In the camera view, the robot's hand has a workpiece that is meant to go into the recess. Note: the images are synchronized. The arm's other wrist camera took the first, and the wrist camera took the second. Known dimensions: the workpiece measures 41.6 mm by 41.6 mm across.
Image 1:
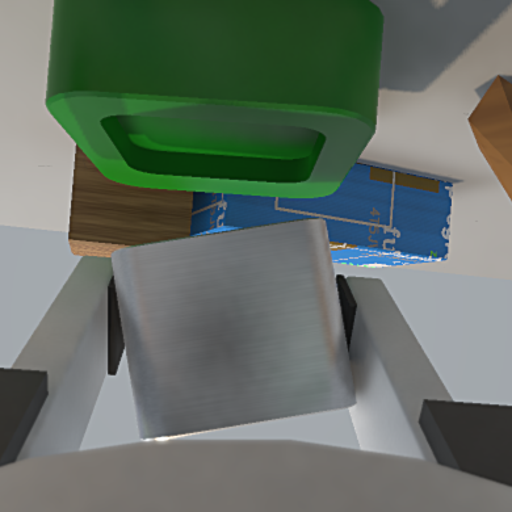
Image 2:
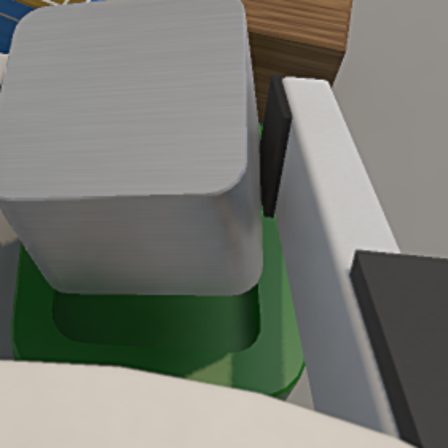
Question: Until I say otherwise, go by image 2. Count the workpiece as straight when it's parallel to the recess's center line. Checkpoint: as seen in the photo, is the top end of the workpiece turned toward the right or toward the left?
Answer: left
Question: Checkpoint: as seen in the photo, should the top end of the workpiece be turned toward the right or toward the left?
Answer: right
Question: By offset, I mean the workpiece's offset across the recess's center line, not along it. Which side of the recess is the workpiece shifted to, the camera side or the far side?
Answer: The far side, 1 mm.
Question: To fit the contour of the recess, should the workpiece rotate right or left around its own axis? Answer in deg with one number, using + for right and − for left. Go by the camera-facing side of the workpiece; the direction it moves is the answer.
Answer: 3
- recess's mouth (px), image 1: [215, 154]
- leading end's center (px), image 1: [217, 249]
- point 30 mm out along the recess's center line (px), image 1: [204, 294]
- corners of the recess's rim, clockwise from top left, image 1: [92, 112], [331, 128], [306, 184], [132, 172]
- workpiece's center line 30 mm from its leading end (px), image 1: [239, 387]
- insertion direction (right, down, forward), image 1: [0.08, -1.00, 0.03]
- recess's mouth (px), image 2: [155, 251]
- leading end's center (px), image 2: [153, 196]
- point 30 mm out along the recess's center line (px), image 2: [166, 177]
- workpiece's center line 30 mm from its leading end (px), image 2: [123, 107]
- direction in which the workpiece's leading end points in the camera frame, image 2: [0.26, 0.60, 0.76]
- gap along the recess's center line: 20 mm
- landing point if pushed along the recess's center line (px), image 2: [147, 243]
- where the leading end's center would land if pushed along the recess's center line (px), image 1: [224, 157]
